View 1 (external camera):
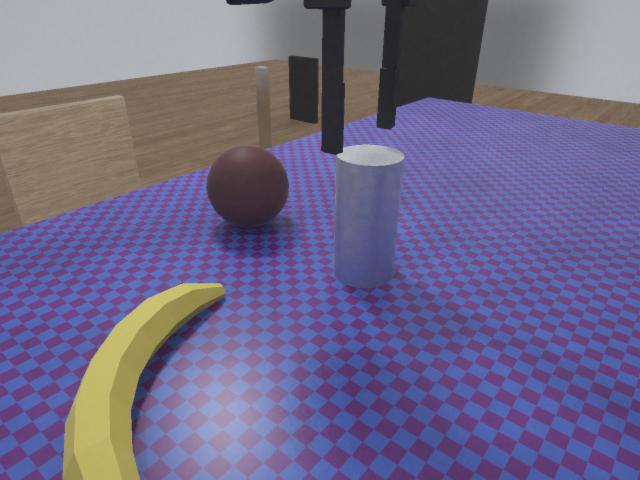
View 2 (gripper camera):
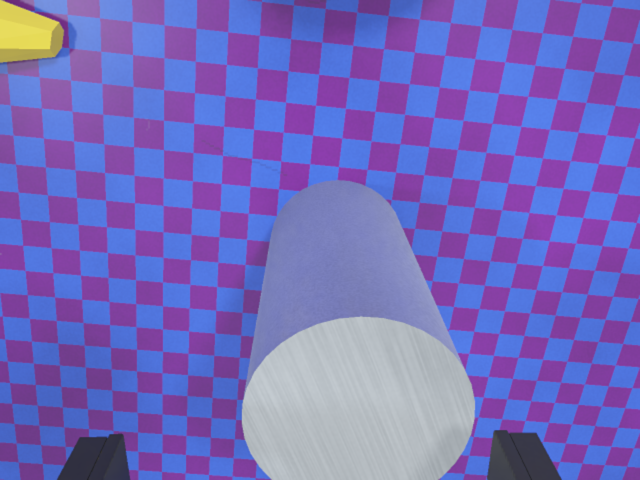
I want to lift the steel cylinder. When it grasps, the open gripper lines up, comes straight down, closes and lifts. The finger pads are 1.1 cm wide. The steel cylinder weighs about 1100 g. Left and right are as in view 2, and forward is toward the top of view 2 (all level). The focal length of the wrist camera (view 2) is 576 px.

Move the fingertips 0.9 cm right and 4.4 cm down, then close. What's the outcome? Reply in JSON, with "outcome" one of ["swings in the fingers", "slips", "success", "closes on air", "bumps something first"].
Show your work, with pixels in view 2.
Open fingertips: (219, 329) and (474, 327)
Their height above the table: 6.0 cm
Way in: clear.
The fingers overlap it by 3.1 cm from their tips.
Width at the pads: 4.4 cm
Once gripped, the pads press on it head-on.
Weight: about 1100 g
Center of mass: (344, 307), 0.2 cm horizontally from the middle of where it's gripped
The pads can hold that.
Answer: {"outcome": "success"}
